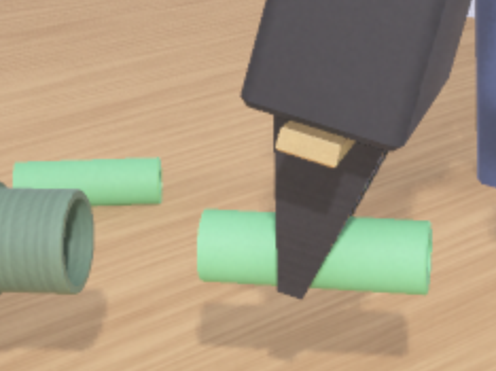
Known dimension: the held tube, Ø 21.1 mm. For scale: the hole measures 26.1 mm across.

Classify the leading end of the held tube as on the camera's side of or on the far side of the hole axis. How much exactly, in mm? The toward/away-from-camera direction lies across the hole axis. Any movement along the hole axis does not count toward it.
0 mm
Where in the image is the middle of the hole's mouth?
(78, 241)
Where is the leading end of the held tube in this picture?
(204, 244)
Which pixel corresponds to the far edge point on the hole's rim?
(92, 242)
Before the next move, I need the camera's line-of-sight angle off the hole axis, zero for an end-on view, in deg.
71
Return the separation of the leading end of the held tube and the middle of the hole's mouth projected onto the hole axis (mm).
39
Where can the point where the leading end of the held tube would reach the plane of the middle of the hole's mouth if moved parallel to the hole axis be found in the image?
(78, 241)
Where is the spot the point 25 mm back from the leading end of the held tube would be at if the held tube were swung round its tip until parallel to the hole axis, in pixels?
(288, 247)
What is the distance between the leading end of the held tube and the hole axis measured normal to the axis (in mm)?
0
